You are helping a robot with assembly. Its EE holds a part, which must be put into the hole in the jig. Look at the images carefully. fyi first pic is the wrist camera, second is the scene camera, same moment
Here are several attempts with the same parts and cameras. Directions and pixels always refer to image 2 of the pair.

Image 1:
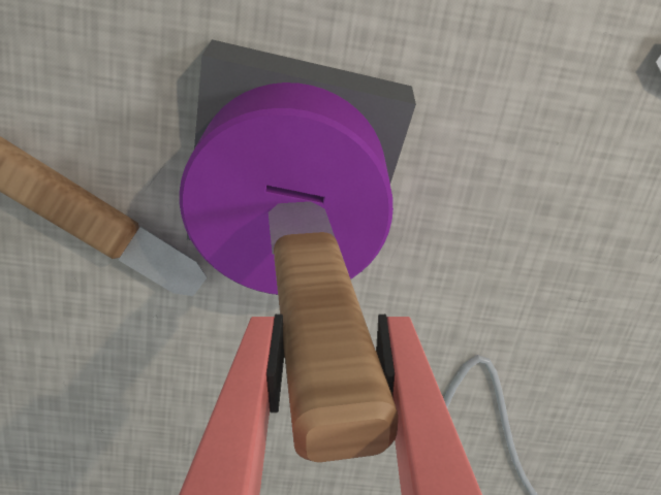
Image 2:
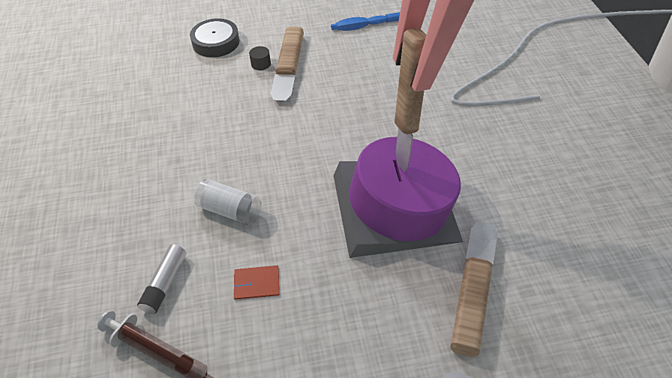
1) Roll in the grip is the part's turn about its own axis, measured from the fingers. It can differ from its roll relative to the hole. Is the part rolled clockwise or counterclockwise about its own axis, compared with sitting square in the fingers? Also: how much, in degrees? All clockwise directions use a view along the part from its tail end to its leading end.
0.4° counterclockwise
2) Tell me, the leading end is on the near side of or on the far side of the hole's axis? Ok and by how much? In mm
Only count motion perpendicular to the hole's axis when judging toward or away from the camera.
1.3 mm to the far side
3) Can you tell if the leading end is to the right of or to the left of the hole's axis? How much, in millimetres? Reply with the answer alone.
1.5 mm right

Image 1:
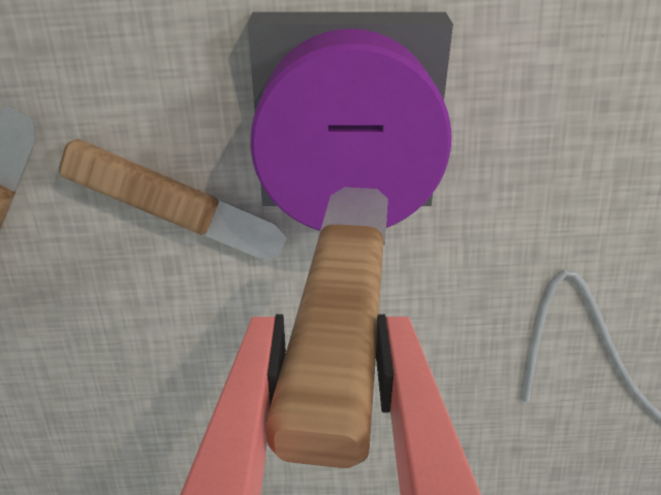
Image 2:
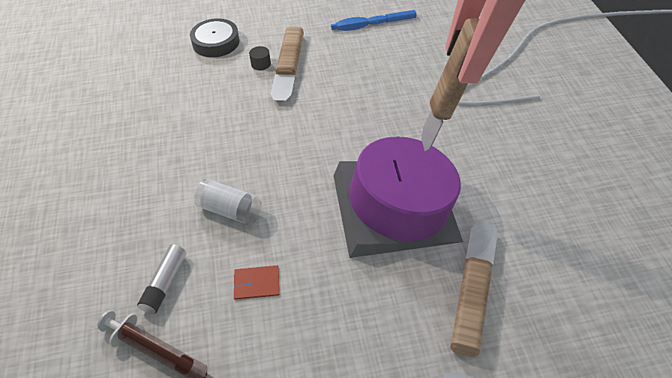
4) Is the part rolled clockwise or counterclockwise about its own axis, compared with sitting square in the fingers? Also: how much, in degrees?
0.0°
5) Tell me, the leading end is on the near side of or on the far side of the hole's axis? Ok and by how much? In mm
6.9 mm to the far side
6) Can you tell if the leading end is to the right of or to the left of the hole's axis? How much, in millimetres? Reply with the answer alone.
10.7 mm right

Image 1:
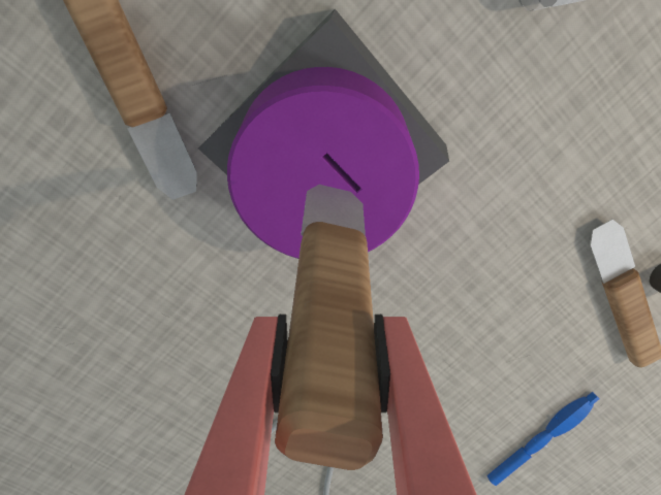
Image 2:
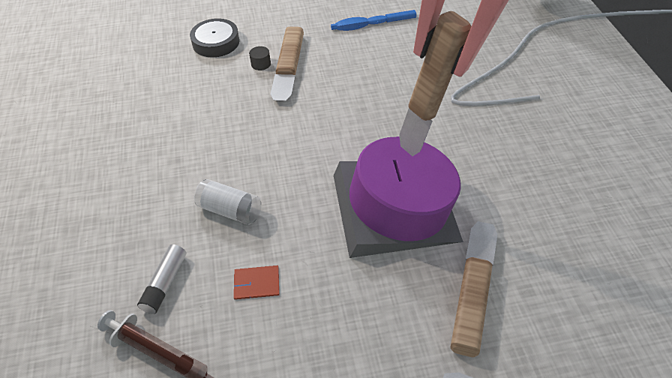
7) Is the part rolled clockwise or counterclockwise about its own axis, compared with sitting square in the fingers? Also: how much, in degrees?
14.0° clockwise
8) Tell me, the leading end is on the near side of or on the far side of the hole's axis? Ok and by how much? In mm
6.4 mm to the near side
